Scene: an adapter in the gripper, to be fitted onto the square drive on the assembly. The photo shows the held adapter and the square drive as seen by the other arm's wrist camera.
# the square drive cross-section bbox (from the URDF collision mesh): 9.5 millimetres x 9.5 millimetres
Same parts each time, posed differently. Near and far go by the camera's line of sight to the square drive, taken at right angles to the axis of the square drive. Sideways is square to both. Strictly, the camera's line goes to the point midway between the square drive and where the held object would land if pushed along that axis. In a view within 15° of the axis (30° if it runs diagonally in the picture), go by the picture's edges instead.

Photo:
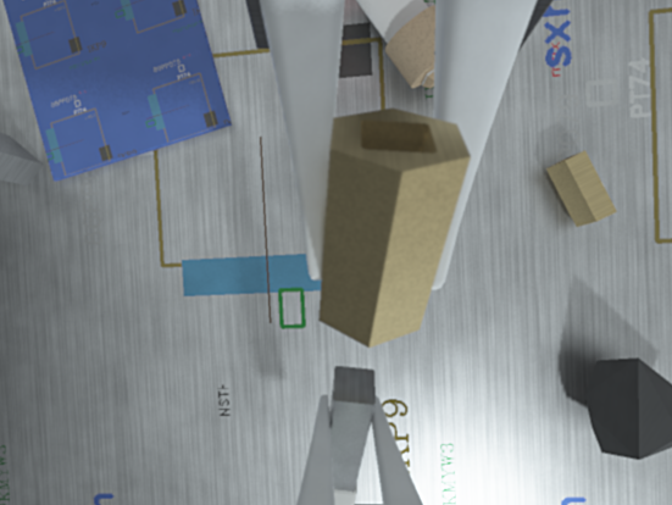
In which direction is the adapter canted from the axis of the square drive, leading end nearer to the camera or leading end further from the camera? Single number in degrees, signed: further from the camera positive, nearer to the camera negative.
0
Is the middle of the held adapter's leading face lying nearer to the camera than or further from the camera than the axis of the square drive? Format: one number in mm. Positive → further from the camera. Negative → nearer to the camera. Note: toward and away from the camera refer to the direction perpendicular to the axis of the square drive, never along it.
0.0
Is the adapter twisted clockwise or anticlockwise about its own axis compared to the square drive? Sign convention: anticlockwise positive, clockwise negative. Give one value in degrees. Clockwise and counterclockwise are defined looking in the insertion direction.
0

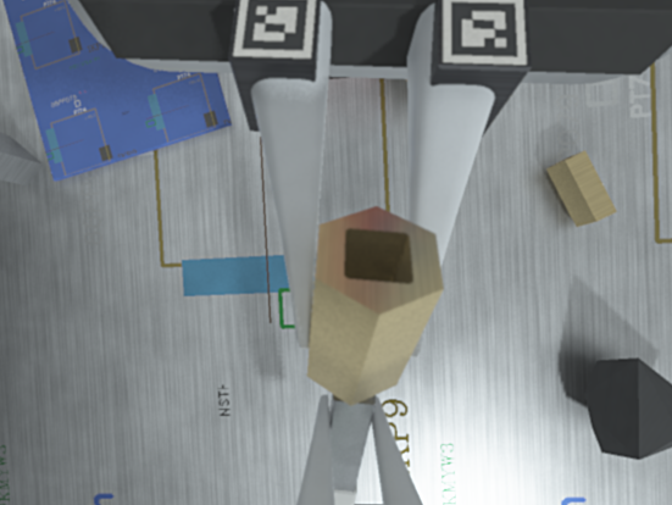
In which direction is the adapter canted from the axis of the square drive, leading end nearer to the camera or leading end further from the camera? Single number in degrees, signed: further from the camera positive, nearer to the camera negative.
+11
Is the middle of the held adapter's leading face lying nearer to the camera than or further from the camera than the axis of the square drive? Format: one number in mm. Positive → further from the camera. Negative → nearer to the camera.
-1.6
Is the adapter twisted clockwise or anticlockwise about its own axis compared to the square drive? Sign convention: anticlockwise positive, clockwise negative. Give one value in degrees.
+1

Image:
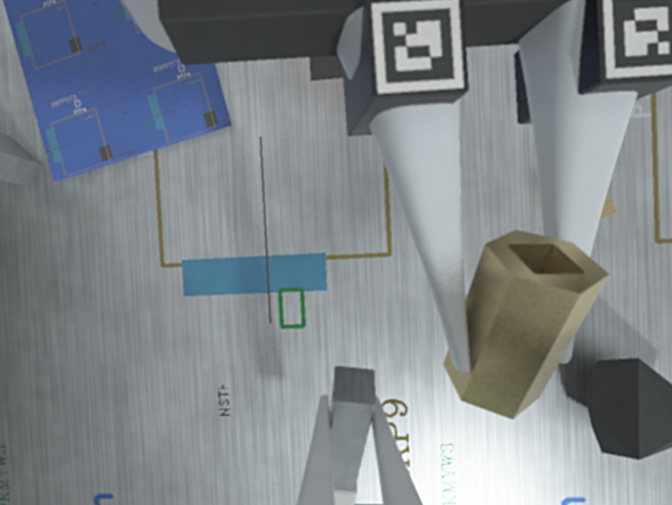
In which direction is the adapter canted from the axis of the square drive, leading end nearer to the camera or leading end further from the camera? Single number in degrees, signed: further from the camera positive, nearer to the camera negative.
-6
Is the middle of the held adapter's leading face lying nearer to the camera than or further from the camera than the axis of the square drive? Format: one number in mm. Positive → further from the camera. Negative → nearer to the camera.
+14.5
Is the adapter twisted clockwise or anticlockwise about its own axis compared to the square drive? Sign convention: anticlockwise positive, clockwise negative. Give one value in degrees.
+12

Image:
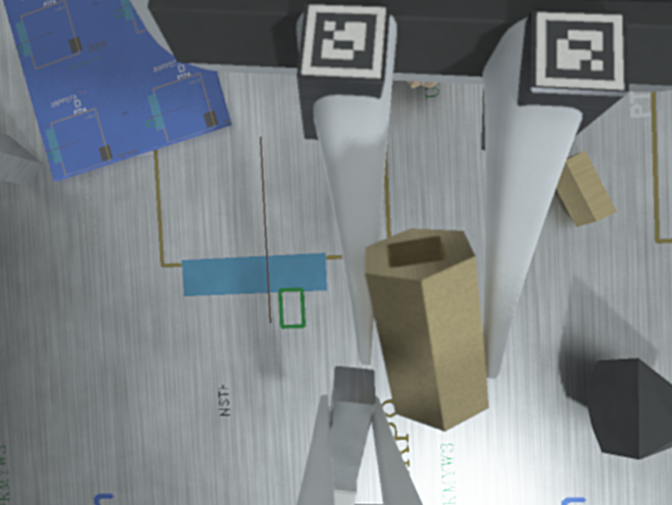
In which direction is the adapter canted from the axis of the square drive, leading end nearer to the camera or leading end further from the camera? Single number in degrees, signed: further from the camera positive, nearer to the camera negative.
-8
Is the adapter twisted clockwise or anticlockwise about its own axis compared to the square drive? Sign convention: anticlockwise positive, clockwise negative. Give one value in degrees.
-1
